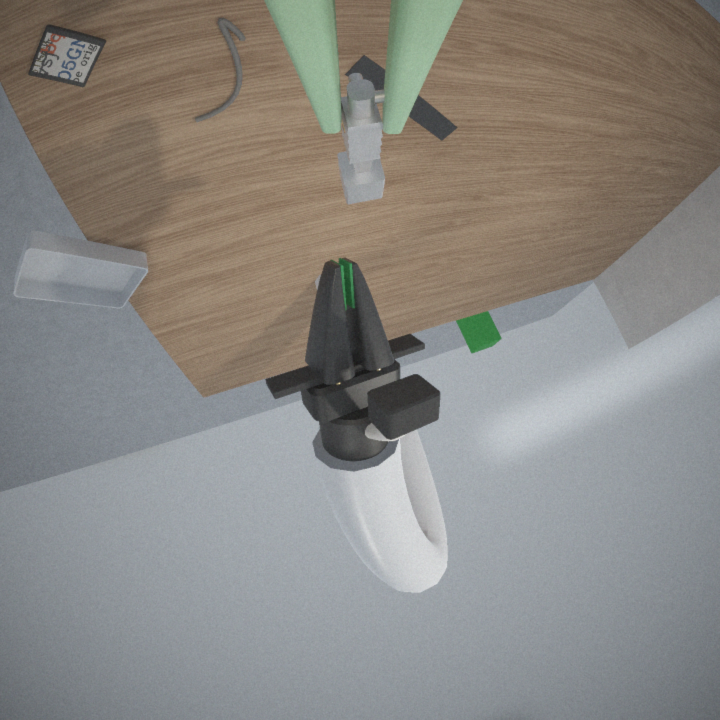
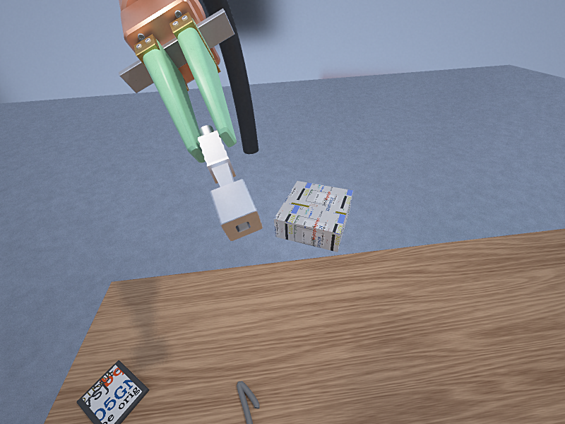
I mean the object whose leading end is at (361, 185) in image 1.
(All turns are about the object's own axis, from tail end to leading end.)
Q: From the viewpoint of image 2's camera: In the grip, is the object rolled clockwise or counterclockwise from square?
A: Clockwise

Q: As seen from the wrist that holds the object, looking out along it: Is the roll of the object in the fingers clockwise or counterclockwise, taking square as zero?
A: Counterclockwise

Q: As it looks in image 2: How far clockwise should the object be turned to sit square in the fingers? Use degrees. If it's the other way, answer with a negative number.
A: -13

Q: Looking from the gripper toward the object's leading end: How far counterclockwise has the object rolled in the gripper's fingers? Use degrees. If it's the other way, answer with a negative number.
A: +13
